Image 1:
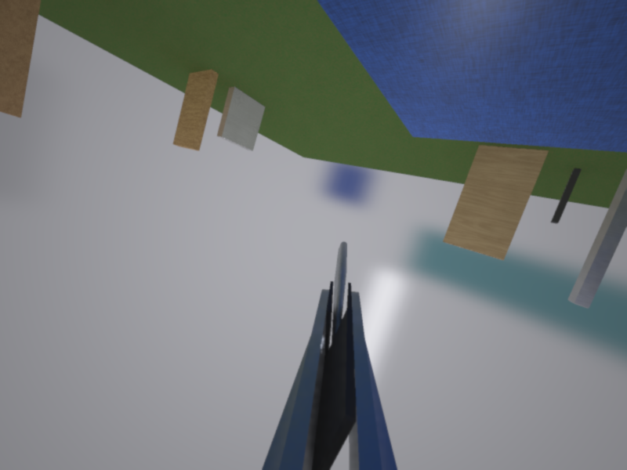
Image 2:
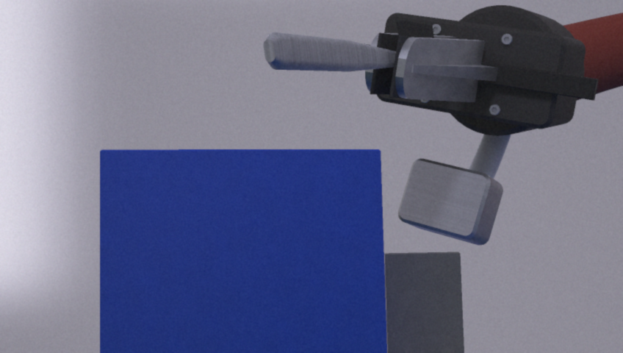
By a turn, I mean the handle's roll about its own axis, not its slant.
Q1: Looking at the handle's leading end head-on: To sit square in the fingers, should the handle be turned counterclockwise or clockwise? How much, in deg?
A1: clockwise, 18°

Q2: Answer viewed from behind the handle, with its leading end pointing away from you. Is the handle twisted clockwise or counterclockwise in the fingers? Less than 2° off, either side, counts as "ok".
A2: clockwise

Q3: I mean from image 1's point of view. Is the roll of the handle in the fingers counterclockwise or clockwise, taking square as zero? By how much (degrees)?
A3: clockwise, 18°

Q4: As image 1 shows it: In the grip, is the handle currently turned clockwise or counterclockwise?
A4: clockwise

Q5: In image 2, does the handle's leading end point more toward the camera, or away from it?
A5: toward
